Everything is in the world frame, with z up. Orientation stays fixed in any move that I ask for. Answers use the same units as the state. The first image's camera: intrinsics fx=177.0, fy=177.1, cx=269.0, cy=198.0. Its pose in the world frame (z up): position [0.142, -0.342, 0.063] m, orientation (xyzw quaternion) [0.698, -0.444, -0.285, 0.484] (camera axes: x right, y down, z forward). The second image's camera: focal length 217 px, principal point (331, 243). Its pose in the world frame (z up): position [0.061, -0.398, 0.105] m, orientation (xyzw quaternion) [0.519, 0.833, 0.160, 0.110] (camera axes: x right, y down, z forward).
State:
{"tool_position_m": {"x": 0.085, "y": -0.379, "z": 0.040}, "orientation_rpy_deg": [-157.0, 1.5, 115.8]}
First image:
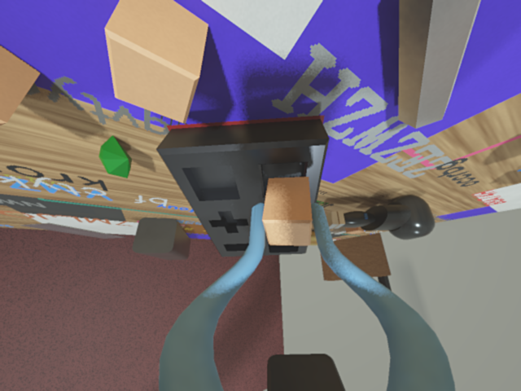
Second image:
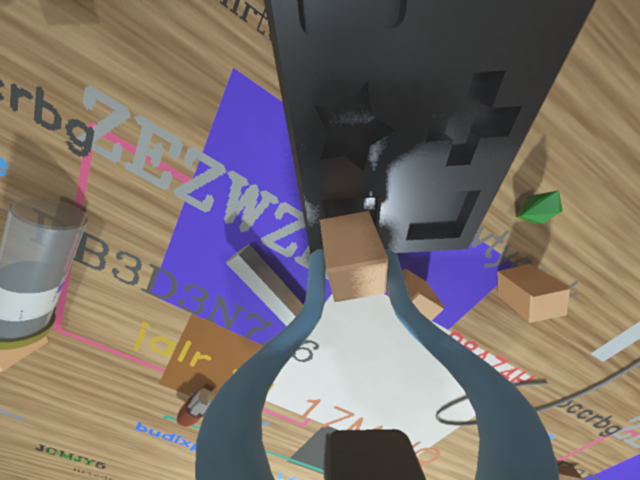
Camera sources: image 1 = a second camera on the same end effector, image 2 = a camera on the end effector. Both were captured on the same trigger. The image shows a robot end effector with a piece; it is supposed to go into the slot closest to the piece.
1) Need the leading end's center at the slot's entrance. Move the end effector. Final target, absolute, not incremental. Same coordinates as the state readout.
{"x": 0.082, "y": -0.378, "z": 0.034}
